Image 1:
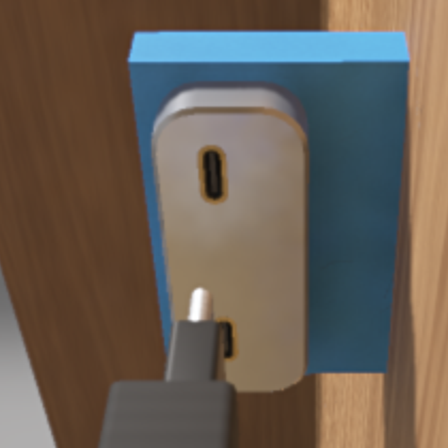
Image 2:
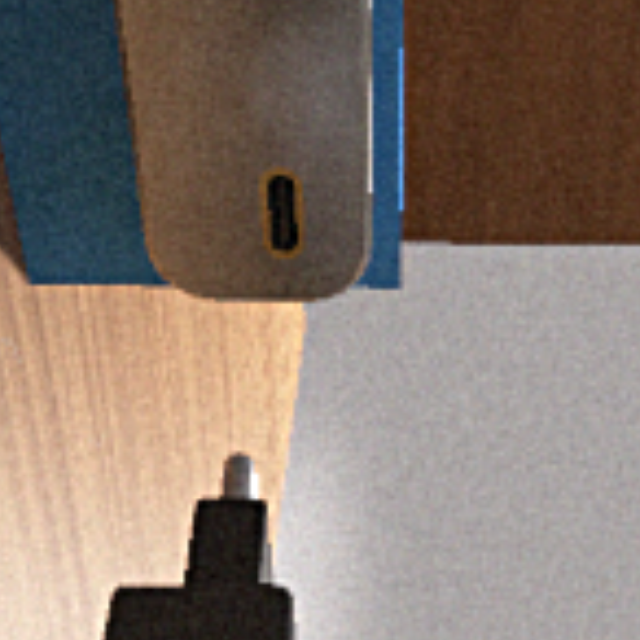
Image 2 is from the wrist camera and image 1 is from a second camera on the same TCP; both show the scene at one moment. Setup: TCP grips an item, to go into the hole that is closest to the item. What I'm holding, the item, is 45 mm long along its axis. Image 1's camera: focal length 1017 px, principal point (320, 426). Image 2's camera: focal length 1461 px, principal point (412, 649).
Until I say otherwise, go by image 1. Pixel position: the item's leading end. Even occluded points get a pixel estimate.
(204, 315)
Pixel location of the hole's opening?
(213, 175)
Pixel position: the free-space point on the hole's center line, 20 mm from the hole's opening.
(206, 251)
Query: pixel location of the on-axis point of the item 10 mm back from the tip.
(198, 370)
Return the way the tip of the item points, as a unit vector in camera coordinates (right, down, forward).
[-0.01, -0.70, 0.71]
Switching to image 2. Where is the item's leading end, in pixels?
(242, 490)
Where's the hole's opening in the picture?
(282, 214)
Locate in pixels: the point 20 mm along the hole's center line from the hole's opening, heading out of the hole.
(268, 322)
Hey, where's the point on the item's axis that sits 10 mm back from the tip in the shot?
(233, 569)
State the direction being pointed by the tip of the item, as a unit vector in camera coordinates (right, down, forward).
[-0.01, -0.70, 0.71]
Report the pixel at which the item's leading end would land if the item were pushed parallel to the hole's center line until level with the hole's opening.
(274, 251)
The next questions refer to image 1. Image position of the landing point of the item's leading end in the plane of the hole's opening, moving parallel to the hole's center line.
(218, 150)
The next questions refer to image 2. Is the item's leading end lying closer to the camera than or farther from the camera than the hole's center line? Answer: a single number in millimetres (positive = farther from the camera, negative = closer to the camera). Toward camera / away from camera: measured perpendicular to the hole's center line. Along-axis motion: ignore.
+4.3
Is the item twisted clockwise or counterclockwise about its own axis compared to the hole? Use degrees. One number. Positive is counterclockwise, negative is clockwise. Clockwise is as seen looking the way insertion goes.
0
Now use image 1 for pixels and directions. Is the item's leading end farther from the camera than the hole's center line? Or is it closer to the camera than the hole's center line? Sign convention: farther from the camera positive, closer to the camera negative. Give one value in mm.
-4.3
